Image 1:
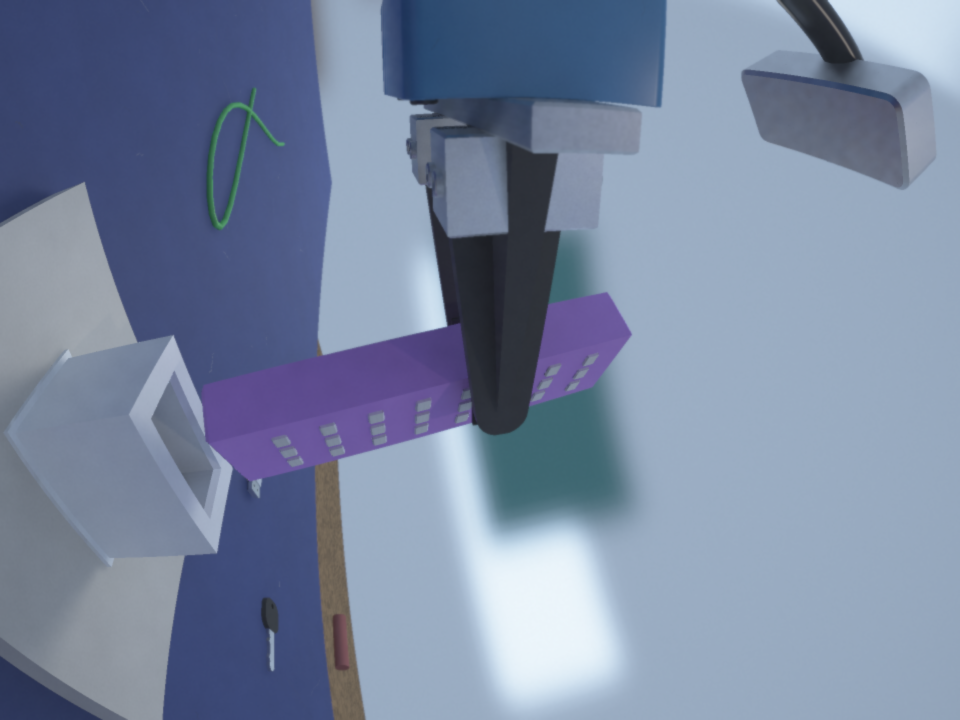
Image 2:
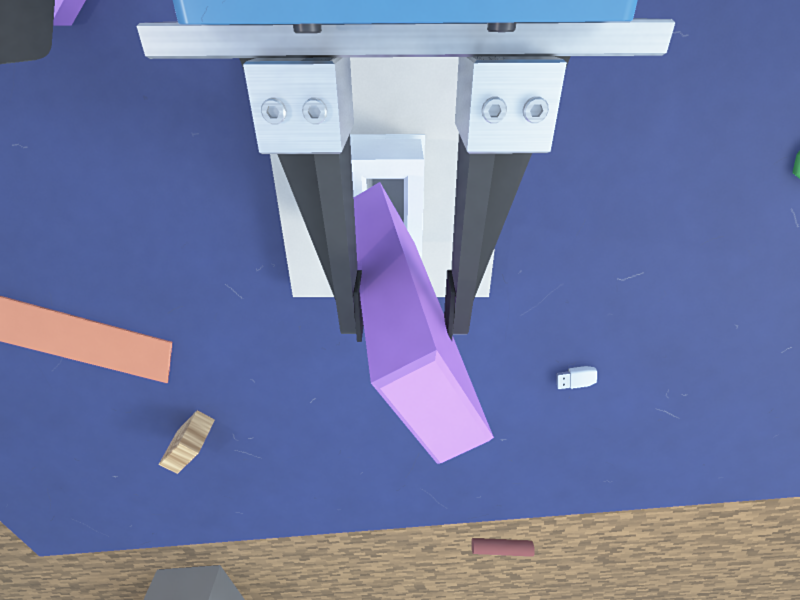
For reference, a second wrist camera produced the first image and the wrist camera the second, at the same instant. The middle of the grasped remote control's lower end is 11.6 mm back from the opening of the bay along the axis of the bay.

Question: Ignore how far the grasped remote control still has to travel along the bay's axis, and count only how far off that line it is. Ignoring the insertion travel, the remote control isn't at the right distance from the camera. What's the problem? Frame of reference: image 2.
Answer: It's too close to the camera.

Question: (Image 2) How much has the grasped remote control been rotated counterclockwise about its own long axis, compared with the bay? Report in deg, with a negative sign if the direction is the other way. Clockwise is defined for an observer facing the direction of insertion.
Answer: 28

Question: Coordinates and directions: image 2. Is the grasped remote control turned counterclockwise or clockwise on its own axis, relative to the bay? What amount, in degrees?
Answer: Counterclockwise, 28 deg

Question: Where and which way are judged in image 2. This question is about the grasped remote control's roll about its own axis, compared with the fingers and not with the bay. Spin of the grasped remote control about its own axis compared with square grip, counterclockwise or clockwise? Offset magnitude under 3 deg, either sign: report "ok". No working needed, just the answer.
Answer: Counterclockwise

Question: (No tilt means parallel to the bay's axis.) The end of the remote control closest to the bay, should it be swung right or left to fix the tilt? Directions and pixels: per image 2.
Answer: It should be swung right.

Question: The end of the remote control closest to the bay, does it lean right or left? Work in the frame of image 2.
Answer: It leans left.

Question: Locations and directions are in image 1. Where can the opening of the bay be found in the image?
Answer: [190, 447]

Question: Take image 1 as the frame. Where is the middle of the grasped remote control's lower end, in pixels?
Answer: [223, 438]

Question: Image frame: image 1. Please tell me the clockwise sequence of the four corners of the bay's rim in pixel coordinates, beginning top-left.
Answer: [174, 379], [218, 468], [208, 510], [155, 419]

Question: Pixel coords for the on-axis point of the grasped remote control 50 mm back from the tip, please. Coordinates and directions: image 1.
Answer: [402, 393]

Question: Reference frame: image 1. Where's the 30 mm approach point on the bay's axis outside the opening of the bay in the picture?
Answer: [290, 433]

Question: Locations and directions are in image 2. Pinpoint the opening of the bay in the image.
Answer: [385, 216]

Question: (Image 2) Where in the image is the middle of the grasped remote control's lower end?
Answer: [382, 221]

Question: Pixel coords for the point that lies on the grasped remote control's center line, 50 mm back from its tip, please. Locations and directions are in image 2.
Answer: [398, 276]

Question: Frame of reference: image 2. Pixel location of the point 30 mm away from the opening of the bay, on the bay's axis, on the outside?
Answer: [382, 243]

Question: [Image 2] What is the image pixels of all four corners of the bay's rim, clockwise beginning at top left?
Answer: [365, 179], [403, 179], [403, 249], [369, 249]

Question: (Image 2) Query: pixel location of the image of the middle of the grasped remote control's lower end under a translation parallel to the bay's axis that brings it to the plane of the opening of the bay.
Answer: [383, 211]

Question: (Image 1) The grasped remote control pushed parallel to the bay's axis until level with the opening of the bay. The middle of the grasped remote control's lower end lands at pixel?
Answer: [186, 443]

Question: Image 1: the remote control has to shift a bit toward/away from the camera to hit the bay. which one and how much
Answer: away, 2.0 mm

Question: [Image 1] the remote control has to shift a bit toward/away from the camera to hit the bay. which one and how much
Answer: away, 2.0 mm

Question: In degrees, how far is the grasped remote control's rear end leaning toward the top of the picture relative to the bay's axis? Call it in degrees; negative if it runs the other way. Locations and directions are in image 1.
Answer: 5

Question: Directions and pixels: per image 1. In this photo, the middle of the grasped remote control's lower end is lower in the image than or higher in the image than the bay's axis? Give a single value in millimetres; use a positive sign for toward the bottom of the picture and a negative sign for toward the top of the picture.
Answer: -1.1

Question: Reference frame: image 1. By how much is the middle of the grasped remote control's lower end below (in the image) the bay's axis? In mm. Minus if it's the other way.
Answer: -1.1
